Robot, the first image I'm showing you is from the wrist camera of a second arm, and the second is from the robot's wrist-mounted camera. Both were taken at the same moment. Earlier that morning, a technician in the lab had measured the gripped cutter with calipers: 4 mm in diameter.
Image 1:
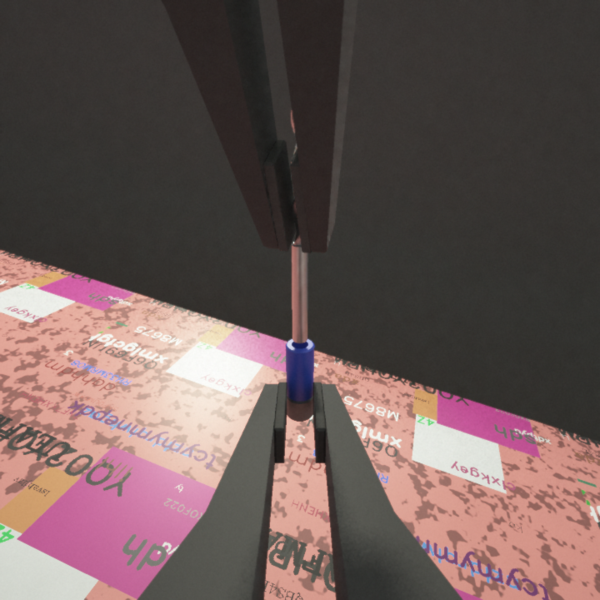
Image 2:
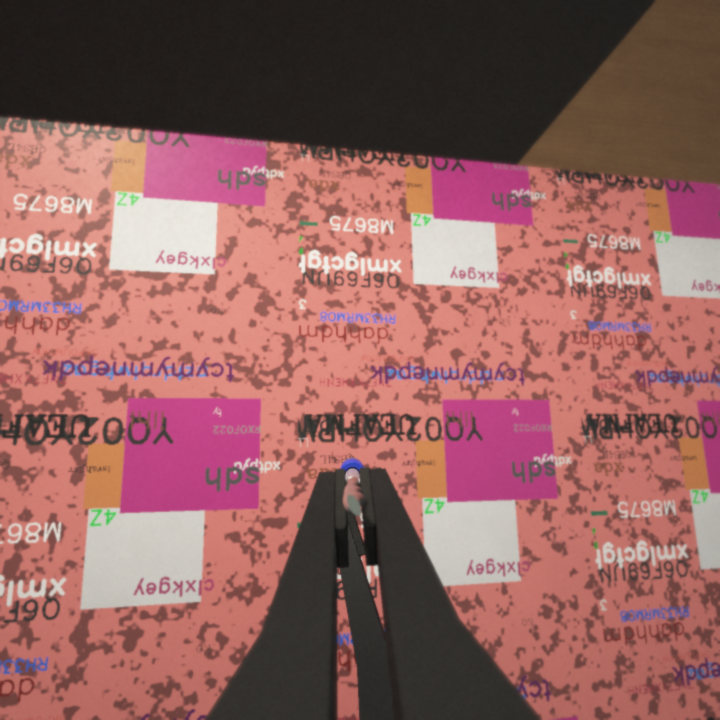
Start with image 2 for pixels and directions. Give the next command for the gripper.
It's lined up and straight, so guide it straight in.
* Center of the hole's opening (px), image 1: (299, 344)
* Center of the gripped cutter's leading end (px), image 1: (299, 340)
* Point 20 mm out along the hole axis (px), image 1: (299, 274)
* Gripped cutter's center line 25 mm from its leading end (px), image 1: (299, 250)
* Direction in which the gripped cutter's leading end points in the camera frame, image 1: [0.00, 0.90, 0.43]
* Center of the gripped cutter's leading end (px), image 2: (352, 475)
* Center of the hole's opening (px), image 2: (352, 475)
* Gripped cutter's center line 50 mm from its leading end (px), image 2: (353, 497)
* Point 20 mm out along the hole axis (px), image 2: (352, 481)
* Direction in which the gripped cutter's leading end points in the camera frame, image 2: [-0.02, 0.14, 0.99]
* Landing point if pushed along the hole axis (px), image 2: (352, 475)
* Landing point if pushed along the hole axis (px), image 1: (299, 344)
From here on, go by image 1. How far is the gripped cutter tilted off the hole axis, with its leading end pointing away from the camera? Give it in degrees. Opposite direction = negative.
0
